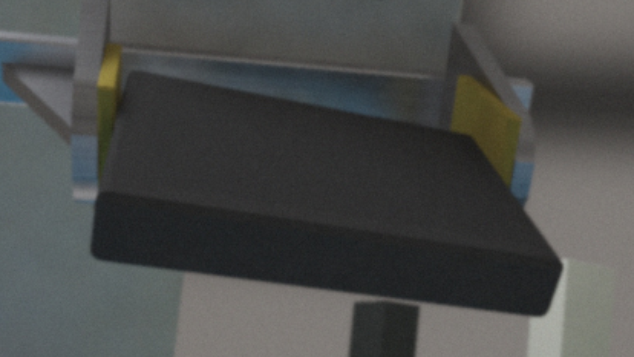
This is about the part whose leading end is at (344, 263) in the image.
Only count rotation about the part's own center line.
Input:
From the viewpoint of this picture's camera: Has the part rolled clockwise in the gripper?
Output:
yes

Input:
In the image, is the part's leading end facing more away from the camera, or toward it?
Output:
toward
